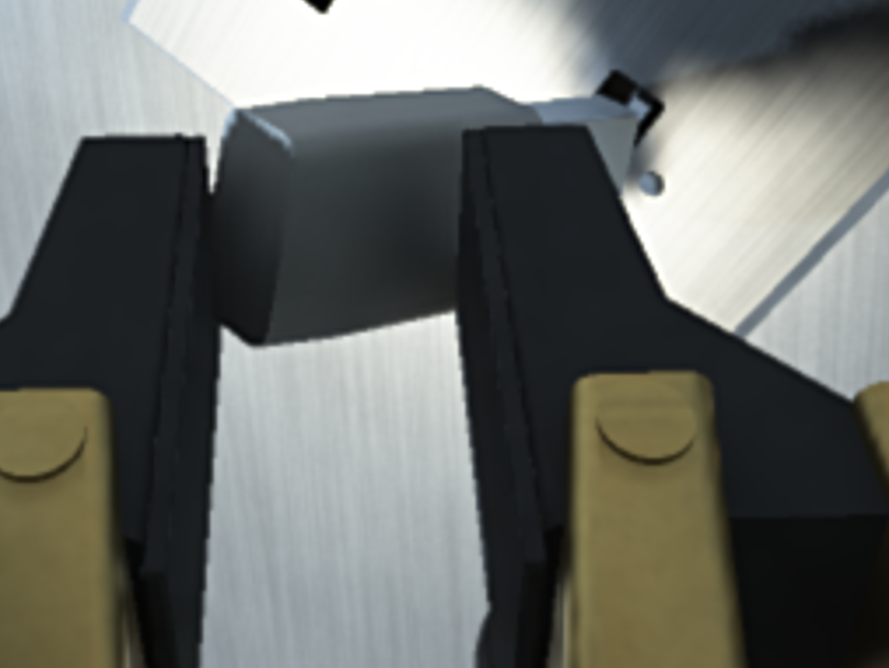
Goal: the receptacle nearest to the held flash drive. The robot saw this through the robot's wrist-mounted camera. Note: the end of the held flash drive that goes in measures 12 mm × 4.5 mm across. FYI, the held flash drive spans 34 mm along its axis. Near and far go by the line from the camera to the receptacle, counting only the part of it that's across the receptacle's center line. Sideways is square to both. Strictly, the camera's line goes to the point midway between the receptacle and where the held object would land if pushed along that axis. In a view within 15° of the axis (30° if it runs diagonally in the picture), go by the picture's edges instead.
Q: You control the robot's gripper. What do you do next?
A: Tilt the held flash drive's tail end 30 degrees right, pivoting on its leading end. Twist it 27 degrees clockwise, as seen from its tail end. Shift the held flash drive 2 mm left. Then slide it straight in.

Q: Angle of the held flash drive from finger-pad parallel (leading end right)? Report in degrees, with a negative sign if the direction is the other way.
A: 51

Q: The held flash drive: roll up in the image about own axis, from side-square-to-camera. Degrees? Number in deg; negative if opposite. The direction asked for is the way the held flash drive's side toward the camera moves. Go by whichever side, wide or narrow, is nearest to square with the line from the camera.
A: -27

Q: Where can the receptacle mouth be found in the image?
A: (597, 141)

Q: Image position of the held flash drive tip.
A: (603, 176)

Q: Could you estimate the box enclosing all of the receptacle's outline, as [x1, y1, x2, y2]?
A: [530, 66, 668, 213]

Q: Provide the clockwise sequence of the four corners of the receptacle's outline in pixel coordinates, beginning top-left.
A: (614, 66), (668, 106), (581, 213), (530, 175)

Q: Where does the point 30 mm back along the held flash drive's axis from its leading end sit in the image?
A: (294, 220)

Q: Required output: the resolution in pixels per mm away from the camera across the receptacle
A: 10.9

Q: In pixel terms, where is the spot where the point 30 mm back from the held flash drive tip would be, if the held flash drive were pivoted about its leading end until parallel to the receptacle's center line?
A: (464, 398)

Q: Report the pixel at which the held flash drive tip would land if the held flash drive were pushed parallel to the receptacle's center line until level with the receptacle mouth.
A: (617, 155)
